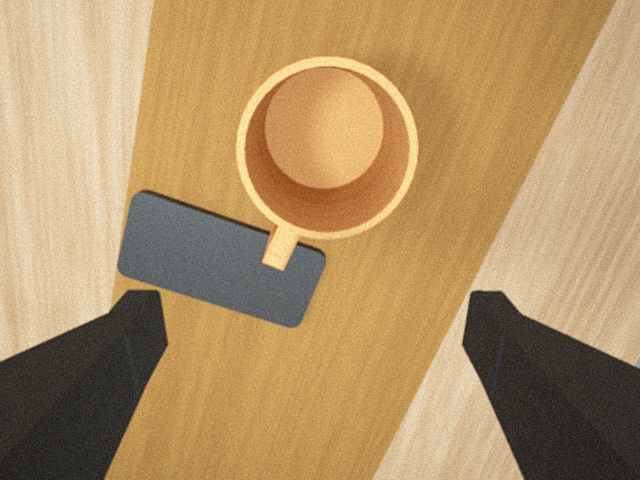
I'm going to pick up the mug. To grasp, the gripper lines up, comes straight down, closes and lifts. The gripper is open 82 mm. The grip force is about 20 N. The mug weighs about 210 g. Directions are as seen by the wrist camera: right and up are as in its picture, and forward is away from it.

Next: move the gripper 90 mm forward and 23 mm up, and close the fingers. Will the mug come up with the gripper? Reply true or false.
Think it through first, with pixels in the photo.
Open fingertips: (233, 235) and (400, 236)
Their height above the table: 81 mm
Way in: clear.
The fingers overlap it by 3 mm from their tips.
They meet a corner or a slope.
That's too steep for friction to hold.
Answer: false

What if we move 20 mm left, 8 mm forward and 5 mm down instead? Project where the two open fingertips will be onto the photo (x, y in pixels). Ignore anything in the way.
(105, 329) and (387, 329)

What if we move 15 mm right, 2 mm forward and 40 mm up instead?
(222, 171) and (516, 173)

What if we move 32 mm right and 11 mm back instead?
(279, 326) and (610, 327)

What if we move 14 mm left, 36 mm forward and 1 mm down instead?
(164, 302) and (391, 303)

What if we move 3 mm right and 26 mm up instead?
(176, 224) and (476, 225)
